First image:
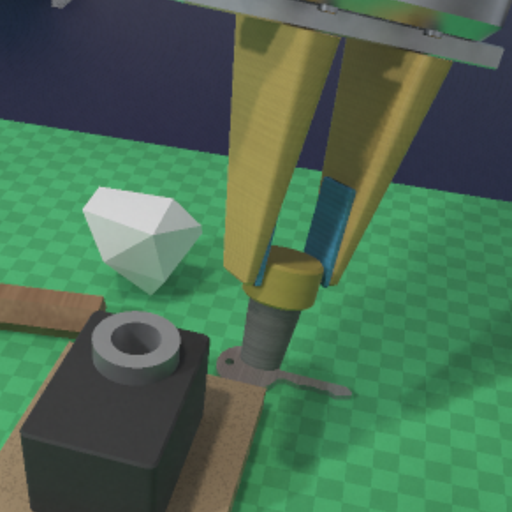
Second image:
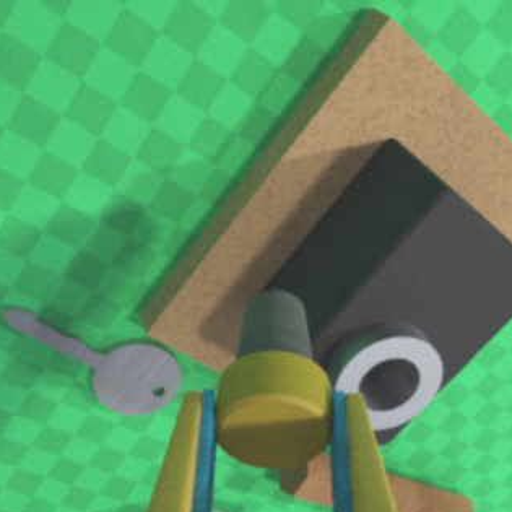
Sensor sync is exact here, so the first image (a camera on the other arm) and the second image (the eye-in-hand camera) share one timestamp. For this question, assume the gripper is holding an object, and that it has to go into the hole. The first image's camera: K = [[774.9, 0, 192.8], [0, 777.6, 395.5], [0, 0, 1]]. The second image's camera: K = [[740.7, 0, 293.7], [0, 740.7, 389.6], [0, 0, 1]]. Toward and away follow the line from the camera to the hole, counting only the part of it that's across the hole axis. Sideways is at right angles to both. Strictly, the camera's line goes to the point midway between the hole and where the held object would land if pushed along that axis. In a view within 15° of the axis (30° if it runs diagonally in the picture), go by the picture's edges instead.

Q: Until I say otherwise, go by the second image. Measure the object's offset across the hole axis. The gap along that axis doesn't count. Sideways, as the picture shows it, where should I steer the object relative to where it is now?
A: Further right

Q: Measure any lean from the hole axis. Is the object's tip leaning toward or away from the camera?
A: It's leaning toward the camera.

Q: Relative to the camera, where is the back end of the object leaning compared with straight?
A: Away from the camera

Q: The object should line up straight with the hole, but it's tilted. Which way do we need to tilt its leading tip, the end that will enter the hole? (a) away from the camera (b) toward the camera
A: a

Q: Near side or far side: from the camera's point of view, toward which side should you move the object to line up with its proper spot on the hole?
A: Far side

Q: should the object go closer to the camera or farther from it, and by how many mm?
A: farther from the camera, 39.1 mm

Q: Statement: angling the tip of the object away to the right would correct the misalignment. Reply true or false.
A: false
